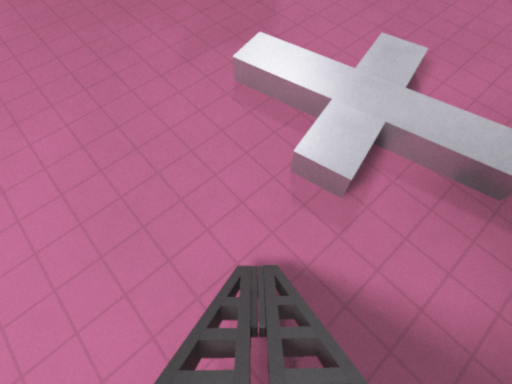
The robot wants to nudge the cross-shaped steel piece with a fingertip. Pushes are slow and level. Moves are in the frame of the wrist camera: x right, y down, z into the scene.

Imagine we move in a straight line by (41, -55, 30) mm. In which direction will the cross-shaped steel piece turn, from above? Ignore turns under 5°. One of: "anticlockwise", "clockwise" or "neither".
neither

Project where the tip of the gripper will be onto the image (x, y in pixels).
(344, 135)

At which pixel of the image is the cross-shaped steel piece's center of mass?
(364, 105)

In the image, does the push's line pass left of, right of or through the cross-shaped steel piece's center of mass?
Through it
